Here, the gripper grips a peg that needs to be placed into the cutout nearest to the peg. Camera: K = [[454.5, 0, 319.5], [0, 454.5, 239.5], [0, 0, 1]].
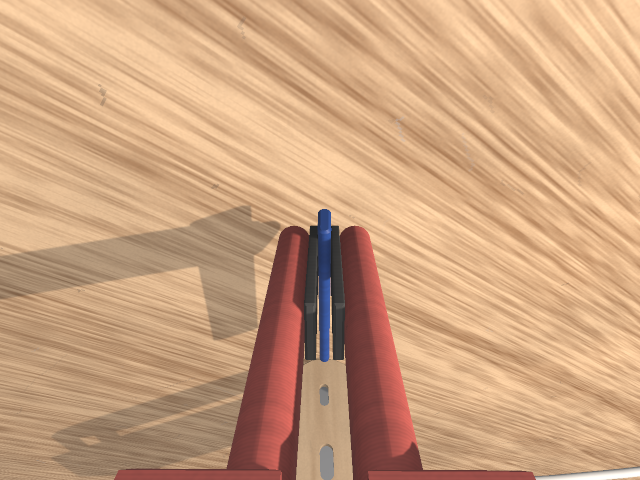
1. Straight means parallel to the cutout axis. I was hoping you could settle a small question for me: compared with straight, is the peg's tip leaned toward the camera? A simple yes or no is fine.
Yes
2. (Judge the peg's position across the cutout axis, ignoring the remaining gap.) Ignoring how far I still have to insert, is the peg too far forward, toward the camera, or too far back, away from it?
It's too far forward.
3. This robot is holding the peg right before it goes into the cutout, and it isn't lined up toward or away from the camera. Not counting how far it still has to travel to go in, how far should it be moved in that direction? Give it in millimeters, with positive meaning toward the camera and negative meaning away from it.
-0.9 mm
